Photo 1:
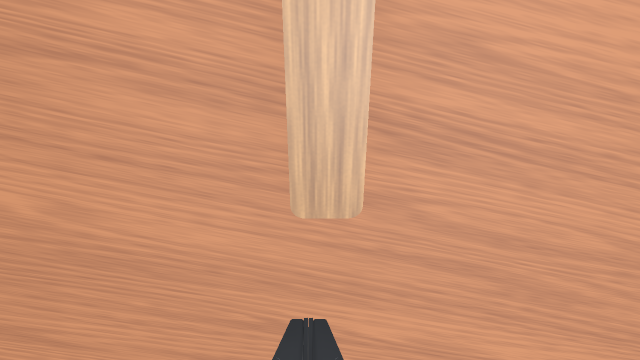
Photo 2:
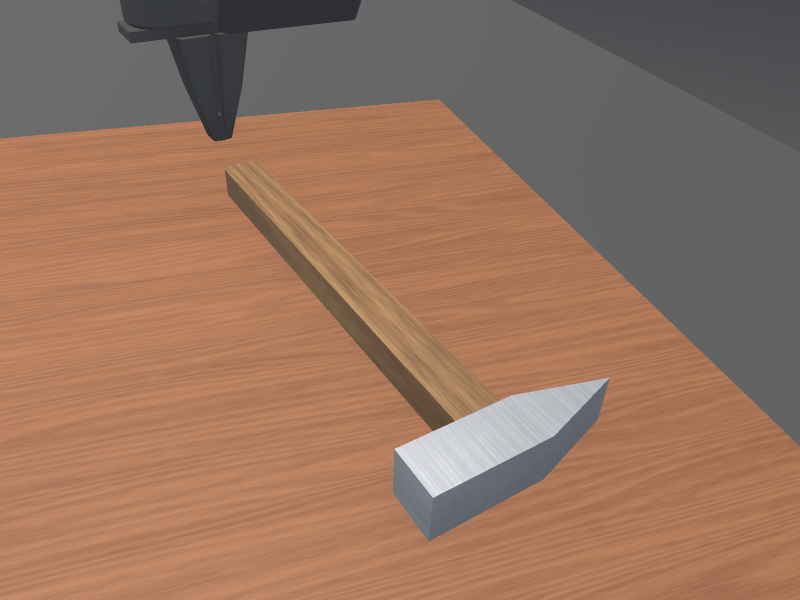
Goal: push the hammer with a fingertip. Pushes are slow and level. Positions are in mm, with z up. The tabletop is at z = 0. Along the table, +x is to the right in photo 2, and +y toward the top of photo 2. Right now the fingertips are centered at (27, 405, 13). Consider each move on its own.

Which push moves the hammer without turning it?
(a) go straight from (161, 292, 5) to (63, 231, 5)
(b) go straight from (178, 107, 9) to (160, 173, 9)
(b)

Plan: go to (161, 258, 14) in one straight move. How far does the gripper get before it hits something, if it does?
About 40 mm

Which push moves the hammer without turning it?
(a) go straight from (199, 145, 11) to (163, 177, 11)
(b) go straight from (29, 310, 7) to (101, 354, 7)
(a)

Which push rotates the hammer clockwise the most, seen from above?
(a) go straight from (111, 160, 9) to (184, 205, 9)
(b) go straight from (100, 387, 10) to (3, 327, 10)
(a)

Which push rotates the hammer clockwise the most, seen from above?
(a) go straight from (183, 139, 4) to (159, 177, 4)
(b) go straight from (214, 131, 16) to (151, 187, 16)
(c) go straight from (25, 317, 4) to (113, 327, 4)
(c)

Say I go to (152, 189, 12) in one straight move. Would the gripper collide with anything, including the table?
Yes
